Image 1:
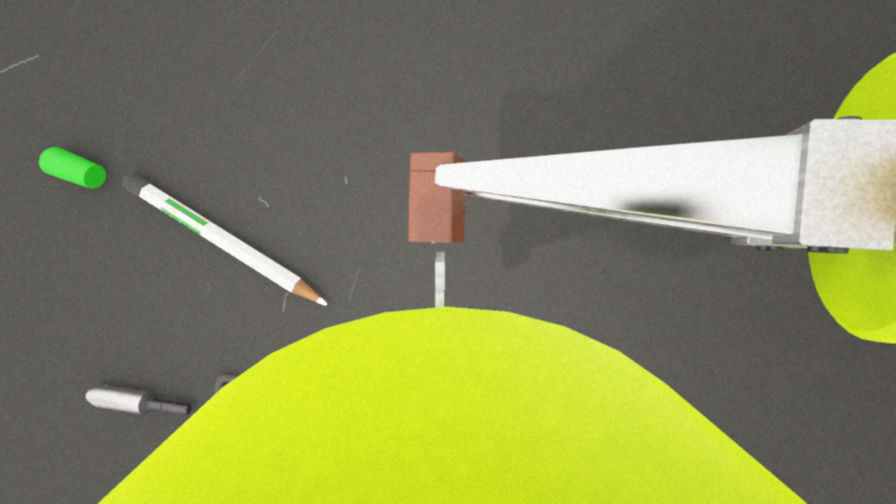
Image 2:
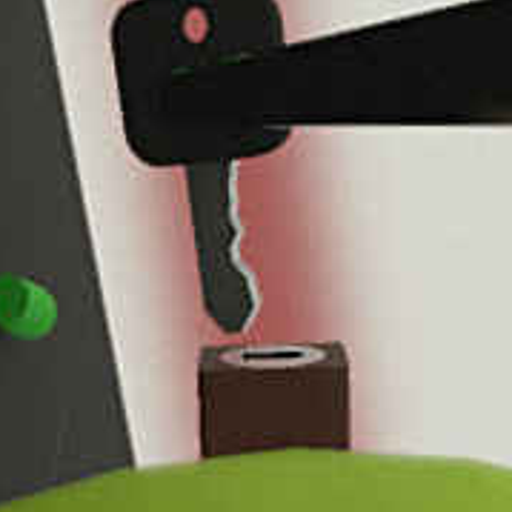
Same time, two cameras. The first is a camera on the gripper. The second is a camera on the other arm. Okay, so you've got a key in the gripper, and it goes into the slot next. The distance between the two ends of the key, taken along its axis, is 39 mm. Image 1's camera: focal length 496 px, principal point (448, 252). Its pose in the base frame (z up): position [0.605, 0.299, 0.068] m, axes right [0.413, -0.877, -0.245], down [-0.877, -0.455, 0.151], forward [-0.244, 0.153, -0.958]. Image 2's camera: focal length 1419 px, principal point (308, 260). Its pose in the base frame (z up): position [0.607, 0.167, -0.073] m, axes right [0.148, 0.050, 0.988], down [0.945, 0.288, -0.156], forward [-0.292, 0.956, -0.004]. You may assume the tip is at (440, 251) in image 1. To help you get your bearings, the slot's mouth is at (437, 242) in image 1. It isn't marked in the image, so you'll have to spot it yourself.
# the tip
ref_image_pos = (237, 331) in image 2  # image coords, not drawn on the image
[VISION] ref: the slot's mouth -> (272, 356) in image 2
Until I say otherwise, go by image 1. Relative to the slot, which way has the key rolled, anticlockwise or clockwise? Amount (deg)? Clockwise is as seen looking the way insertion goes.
clockwise, 17°
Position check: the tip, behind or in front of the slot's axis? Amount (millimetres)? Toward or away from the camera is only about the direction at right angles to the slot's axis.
behind, 4 mm
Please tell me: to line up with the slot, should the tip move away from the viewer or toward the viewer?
toward
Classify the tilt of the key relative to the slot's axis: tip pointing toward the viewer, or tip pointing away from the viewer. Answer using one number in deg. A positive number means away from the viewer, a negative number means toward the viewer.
-6
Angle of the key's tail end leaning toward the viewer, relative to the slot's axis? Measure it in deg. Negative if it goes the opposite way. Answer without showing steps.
-6
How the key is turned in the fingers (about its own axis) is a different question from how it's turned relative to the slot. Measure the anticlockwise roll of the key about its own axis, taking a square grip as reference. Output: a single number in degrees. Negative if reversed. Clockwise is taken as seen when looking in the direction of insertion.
0
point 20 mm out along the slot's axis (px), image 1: (435, 306)
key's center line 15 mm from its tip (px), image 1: (439, 297)
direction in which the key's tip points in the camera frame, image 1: [0.01, -0.99, -0.13]
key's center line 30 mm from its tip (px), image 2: (201, 70)
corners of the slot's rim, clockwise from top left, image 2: (243, 353), (301, 352), (302, 358), (243, 360)
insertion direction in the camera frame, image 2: [0.02, 0.99, 0.15]
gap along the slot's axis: 3 mm
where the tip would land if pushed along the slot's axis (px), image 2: (237, 357)
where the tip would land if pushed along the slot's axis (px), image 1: (440, 242)
